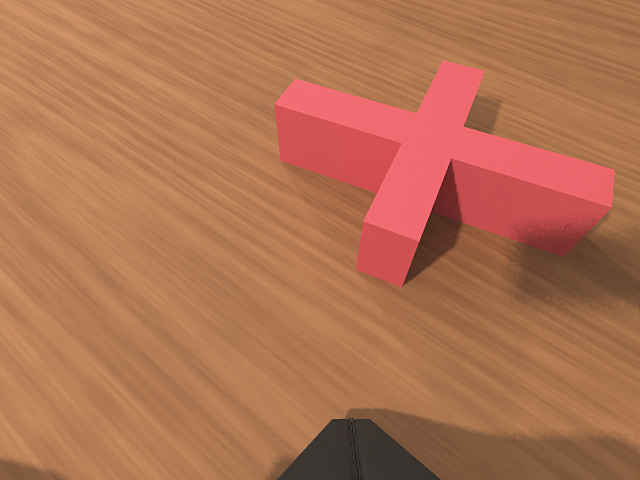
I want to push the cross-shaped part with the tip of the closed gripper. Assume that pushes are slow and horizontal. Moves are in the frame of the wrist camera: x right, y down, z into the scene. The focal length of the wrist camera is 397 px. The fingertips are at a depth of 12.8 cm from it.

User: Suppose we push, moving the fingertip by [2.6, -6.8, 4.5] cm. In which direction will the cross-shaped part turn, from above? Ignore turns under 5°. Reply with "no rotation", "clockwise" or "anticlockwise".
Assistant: no rotation

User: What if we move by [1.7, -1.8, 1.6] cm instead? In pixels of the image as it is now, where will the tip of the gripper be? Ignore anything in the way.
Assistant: [394, 354]

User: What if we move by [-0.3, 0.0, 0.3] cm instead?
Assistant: [339, 418]
